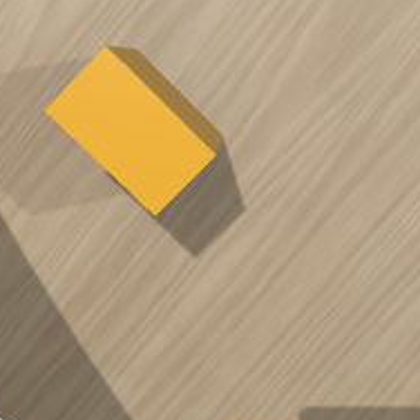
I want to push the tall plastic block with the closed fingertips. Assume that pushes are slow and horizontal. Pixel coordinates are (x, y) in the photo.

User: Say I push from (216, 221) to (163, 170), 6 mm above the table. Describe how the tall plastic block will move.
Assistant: It slides, and turns clockwise by about 35° (seen from above).
